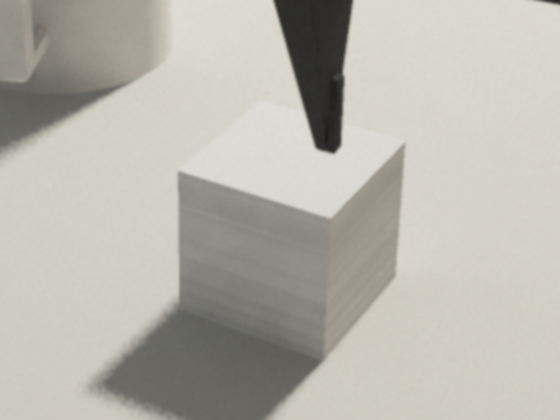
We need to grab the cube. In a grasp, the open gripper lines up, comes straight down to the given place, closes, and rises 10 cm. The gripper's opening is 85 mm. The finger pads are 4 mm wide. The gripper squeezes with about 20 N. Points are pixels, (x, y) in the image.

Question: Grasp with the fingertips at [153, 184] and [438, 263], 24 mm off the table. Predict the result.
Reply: It's held firmly, and lifts cleanly.
